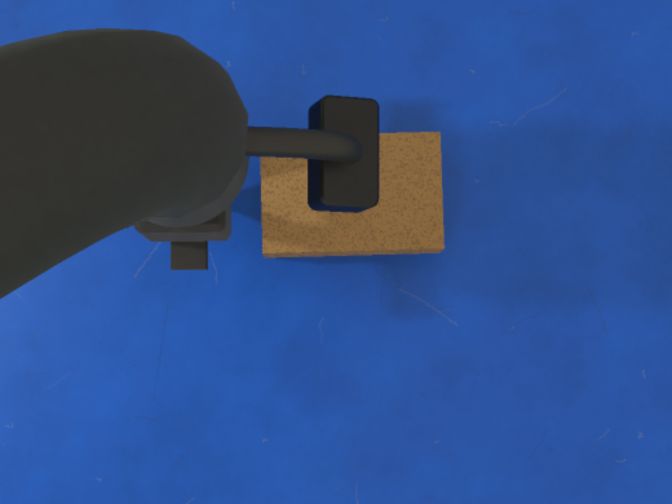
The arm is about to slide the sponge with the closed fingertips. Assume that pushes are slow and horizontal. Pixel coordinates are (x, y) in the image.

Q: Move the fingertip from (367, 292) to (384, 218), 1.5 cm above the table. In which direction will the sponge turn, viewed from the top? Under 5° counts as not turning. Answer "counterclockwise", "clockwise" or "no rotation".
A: counterclockwise
